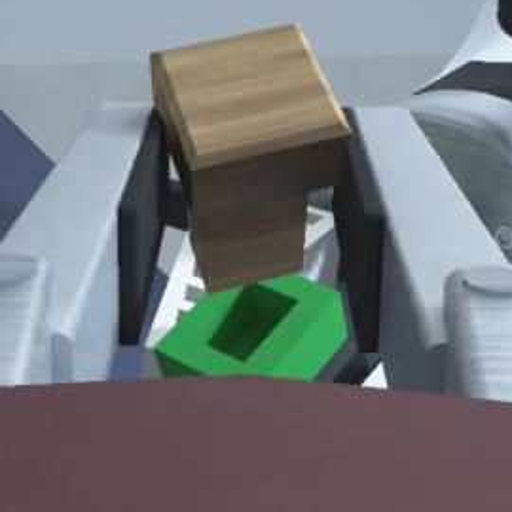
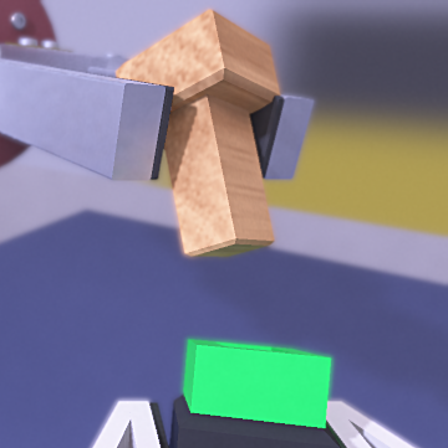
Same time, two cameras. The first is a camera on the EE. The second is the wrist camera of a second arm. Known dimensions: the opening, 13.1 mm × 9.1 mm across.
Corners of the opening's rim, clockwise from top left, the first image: [249, 279], [299, 300], [243, 363], [193, 338]
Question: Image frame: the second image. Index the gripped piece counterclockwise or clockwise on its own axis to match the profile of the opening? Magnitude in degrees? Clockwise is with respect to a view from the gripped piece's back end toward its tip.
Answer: Counterclockwise, 36°
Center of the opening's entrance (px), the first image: [246, 319]
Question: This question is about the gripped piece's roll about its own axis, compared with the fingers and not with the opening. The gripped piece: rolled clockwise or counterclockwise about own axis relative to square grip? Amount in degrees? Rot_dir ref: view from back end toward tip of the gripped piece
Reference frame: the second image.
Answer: Counterclockwise, 18°
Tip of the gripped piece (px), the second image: [231, 251]
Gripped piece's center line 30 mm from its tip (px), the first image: [247, 105]
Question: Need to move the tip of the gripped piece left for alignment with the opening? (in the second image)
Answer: No
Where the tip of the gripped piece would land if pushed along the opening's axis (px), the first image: [263, 334]
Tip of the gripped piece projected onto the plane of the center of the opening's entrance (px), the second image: [223, 343]
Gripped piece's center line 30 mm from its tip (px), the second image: [195, 71]
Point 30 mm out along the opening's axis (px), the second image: [266, 152]
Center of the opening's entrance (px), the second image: [249, 346]
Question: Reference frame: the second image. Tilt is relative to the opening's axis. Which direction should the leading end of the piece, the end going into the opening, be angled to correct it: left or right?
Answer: left
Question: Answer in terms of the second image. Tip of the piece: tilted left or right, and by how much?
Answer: Right by 16°
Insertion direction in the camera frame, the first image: [0.19, 0.79, 0.58]
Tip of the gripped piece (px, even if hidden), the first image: [245, 258]
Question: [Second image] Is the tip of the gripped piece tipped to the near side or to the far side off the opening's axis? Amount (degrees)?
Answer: Near side, 1°
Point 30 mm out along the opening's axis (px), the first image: [205, 156]
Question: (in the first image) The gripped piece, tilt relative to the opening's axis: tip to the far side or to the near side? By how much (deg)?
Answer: Far side, 13°
